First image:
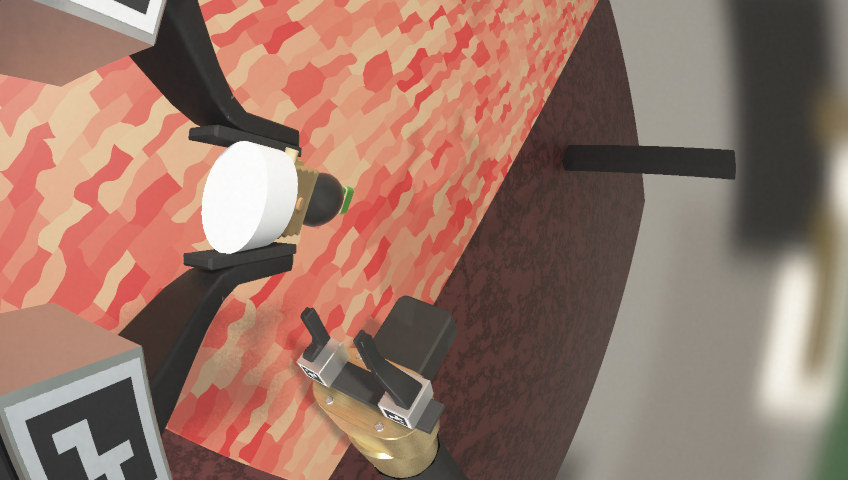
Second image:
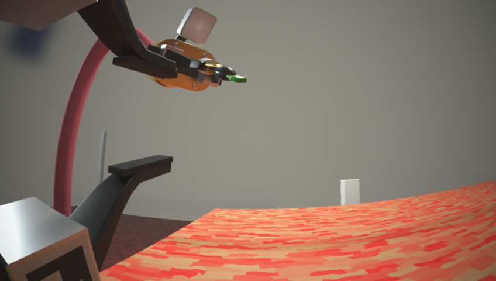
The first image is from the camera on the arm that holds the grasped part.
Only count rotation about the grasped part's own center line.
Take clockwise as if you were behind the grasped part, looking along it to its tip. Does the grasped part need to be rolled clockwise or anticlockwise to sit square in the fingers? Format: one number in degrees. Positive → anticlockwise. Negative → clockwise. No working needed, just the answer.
17
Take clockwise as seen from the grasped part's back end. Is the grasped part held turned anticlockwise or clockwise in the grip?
clockwise
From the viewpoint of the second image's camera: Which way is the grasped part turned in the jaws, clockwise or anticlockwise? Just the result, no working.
anticlockwise
